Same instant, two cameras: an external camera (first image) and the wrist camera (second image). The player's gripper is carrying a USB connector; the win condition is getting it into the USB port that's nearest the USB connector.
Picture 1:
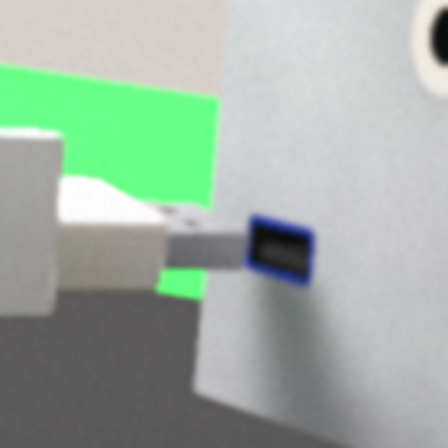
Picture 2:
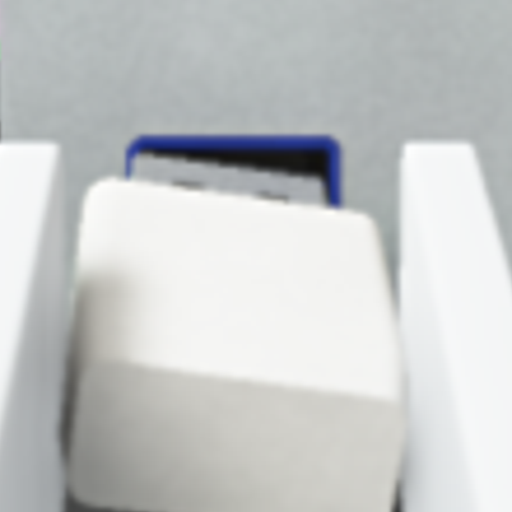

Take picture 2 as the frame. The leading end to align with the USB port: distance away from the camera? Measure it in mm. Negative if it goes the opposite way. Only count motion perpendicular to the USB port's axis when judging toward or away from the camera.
1.3
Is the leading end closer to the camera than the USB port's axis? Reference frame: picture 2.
Yes
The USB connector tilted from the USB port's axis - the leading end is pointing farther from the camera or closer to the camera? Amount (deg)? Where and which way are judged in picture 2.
0°
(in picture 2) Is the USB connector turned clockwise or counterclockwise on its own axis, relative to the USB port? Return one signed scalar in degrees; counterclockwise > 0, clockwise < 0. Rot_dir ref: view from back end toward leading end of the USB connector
-9
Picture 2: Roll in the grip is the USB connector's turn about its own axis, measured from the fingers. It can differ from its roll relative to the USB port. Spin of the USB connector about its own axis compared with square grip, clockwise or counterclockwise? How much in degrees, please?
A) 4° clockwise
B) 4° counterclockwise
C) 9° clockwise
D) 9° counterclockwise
C
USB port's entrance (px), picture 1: x=279, y=249
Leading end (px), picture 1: x=219, y=236
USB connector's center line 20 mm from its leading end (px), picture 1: x=64, y=234
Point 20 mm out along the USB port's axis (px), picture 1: x=127, y=247
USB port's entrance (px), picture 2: x=234, y=183
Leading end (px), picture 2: x=223, y=200
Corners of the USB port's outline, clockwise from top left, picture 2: x=138, y=146, x=330, y=145, x=329, y=219, x=139, y=219
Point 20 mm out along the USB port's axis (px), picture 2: x=236, y=282
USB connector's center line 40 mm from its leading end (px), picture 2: x=235, y=443
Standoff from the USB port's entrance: 7.8 mm
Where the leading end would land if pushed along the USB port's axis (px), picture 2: x=223, y=164
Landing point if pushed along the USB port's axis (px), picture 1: x=277, y=237
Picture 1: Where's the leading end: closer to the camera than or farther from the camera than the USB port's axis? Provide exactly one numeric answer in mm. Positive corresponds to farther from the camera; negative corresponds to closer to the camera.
0.5
